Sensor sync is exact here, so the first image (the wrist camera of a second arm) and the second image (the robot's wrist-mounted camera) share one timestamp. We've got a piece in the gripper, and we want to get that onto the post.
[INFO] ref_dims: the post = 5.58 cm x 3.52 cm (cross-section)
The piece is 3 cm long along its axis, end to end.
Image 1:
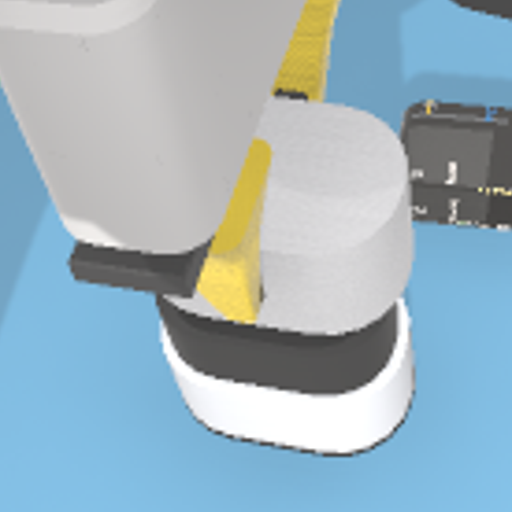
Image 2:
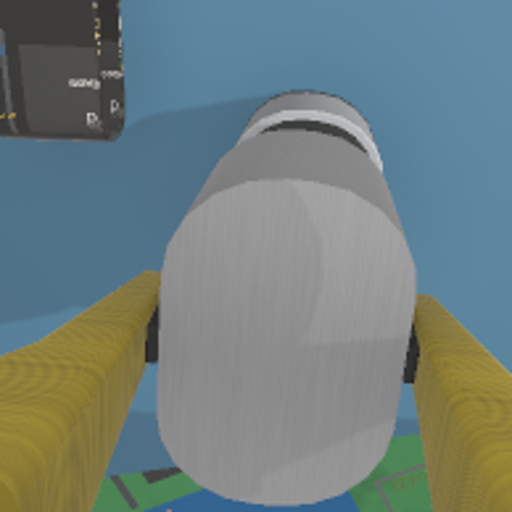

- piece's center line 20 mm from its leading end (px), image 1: [267, 197]
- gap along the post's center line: 11.4 mm
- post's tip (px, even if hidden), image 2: [298, 255]
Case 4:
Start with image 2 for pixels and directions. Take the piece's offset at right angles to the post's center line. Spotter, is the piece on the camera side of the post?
Yes
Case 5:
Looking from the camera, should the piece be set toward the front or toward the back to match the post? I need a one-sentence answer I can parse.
It should be set toward the back.
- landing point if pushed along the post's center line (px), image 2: [294, 243]
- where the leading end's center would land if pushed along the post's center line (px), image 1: [286, 280]
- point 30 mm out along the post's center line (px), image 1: [253, 204]
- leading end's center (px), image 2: [292, 267]
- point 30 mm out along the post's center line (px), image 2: [292, 332]
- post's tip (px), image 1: [272, 282]
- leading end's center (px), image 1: [279, 252]
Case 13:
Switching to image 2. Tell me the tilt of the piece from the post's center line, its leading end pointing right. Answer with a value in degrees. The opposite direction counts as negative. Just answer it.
0.2
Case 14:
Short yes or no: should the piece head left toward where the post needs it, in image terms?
No
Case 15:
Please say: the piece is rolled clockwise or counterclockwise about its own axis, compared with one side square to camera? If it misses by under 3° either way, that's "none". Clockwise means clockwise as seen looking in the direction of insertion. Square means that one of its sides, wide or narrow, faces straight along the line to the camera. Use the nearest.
none
